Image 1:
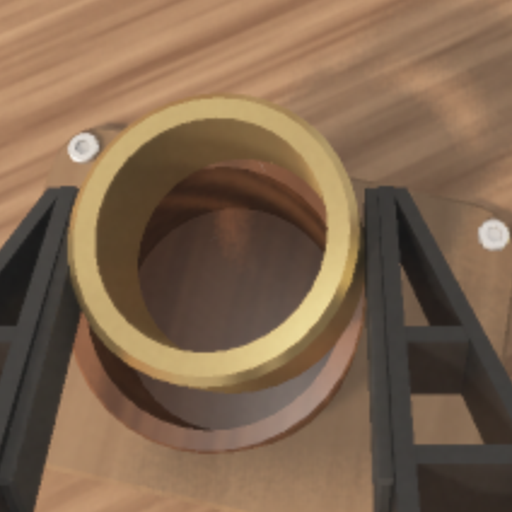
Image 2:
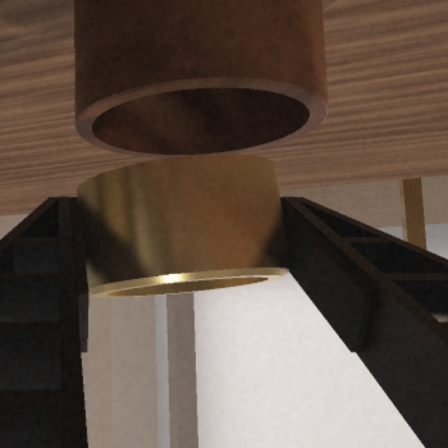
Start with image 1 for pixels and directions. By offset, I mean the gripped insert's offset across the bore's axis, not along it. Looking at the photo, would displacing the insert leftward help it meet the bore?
Yes
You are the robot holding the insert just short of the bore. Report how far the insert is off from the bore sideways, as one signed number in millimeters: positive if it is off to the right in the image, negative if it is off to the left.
+4 mm
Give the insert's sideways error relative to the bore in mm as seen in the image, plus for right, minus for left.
+4 mm
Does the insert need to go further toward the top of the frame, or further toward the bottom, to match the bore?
Further toward the bottom
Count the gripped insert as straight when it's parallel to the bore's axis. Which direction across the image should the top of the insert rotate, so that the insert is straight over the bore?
Right
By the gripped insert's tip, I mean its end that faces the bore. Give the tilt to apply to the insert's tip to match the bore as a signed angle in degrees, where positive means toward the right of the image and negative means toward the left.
-5°
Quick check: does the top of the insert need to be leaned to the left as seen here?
No.
